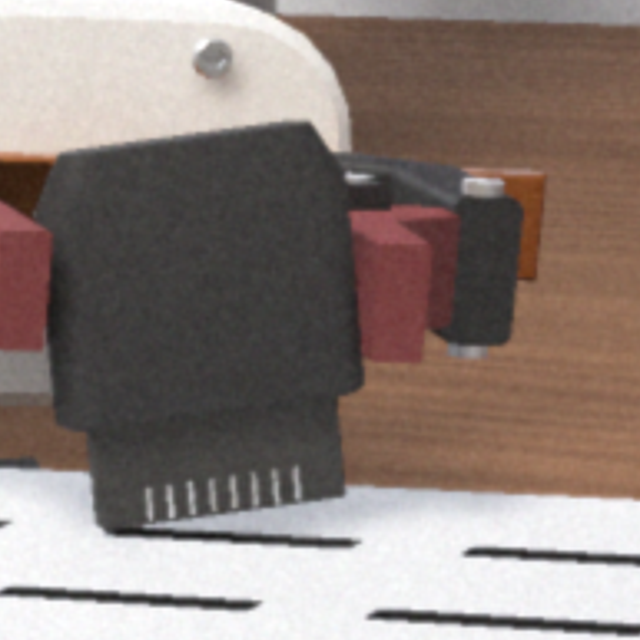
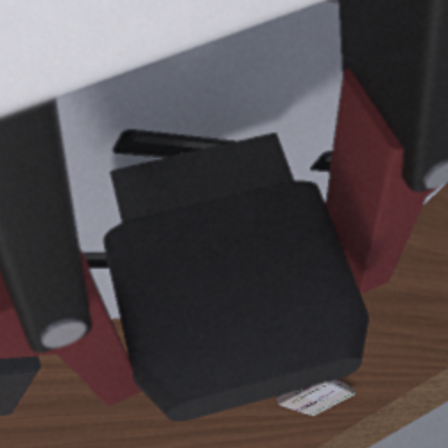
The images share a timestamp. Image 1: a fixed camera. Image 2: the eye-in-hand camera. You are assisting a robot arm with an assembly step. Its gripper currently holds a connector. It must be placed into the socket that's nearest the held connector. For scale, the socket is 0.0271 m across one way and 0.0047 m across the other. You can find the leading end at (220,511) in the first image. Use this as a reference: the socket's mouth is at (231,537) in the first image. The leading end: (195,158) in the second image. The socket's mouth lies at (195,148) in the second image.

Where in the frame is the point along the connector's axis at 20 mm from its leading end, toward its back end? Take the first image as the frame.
(202,328)
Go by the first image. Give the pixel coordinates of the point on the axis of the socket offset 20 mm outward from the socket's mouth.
(231,354)
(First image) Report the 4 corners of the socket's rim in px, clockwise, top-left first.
(104,535), (120,527), (360,540), (346,549)
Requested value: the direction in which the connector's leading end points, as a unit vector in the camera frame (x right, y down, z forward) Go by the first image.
[0.13, 0.97, 0.22]
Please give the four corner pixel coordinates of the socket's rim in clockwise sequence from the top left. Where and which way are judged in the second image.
(125,130), (269,146), (256,164), (113,151)
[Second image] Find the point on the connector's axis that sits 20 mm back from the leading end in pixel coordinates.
(227,263)
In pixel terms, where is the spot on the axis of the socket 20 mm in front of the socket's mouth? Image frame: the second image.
(238,251)
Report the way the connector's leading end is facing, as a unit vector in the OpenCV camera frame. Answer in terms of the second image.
[-0.28, -0.85, 0.45]
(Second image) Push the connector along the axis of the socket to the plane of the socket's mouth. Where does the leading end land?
(189,145)
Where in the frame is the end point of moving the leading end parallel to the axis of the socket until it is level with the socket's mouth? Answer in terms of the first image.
(220,536)
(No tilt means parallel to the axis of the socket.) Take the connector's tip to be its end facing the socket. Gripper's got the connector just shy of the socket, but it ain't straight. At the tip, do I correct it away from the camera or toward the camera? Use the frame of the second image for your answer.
Toward
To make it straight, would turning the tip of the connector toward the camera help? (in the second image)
Yes
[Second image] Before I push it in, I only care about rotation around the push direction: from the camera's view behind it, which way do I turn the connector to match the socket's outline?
Clockwise
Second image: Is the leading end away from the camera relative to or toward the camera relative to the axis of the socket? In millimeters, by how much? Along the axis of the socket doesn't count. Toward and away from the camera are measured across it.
1.4 mm toward
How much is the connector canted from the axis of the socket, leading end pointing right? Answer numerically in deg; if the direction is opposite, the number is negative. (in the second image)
+4
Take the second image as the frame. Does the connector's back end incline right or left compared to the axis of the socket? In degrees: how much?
4° left
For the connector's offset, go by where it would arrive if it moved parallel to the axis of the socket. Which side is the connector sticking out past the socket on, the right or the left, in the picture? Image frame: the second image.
left
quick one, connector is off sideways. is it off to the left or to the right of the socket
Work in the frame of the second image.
to the left
